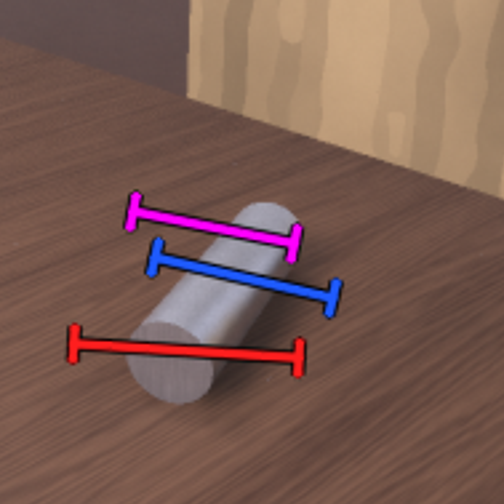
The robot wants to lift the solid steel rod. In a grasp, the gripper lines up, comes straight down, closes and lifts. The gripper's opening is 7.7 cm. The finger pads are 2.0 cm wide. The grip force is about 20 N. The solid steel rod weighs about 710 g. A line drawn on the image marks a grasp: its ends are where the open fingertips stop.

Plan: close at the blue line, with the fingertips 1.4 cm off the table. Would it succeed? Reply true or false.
true
